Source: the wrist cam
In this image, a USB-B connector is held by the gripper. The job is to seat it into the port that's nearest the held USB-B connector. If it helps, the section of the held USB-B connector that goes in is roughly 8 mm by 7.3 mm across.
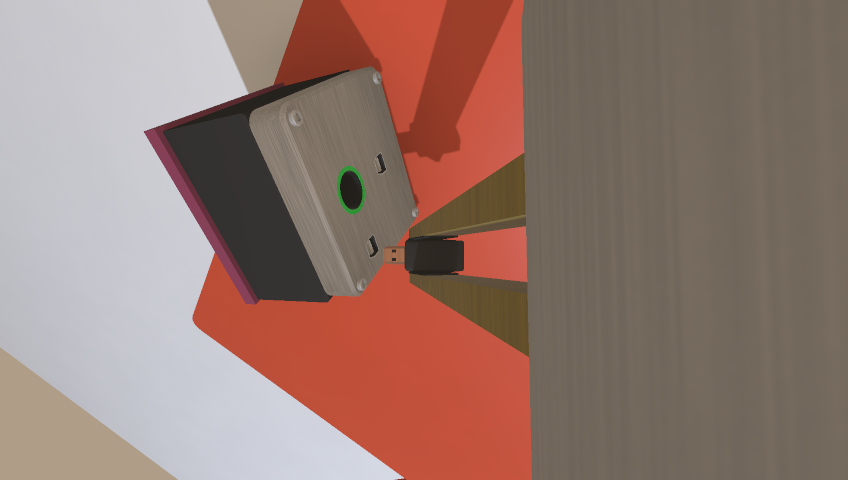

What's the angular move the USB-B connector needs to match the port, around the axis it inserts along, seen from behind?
34 degrees counterclockwise

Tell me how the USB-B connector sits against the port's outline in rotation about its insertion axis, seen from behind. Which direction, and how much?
Clockwise, 34 degrees

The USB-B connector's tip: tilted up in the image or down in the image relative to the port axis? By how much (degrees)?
Up, 1°

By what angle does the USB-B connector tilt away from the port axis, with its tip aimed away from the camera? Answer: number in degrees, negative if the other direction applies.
2

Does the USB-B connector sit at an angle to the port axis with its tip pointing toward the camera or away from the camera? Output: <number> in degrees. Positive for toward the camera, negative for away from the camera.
-2

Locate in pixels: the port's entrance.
(372, 247)

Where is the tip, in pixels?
(387, 255)

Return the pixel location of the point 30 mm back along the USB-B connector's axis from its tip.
(449, 255)

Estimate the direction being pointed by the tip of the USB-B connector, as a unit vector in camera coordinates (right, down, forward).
[-0.89, 0.00, 0.45]

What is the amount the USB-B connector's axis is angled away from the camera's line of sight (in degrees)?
59°

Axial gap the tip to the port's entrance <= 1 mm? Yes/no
No

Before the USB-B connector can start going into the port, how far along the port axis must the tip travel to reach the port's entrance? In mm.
7.3 mm

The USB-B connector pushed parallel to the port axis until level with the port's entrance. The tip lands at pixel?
(372, 255)
